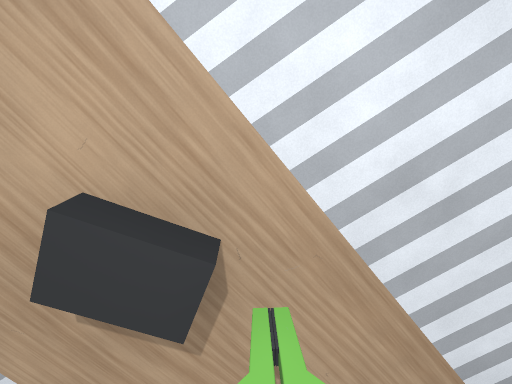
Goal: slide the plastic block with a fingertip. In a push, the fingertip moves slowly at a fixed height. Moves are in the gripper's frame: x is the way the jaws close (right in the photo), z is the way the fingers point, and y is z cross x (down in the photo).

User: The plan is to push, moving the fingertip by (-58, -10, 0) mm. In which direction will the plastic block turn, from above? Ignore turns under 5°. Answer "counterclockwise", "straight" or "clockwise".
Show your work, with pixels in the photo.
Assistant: The push goes from (270, 315) to (148, 301).
In the photo, it goes mostly left.
The center of mass is at (132, 268). Projected to the push's height, it's at (129, 272).
The push's line passes below the center of mass.
Pushing left, below the center of mass, turns it clockwise.
Answer: clockwise
